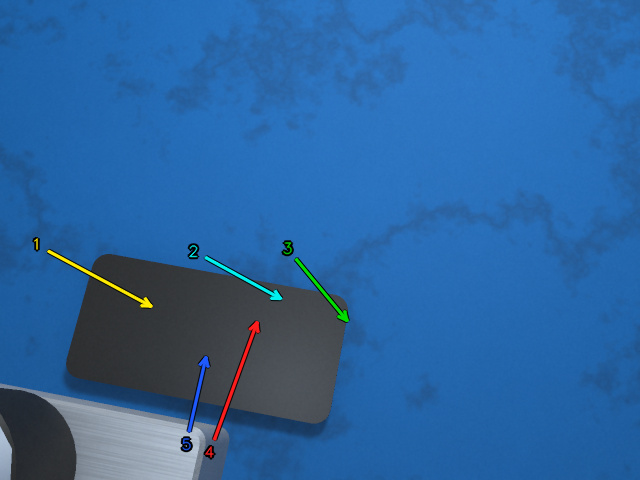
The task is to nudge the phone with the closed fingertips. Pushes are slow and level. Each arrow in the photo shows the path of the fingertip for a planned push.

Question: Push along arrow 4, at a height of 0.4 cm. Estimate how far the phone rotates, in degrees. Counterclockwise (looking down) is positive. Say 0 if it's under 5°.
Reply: 28
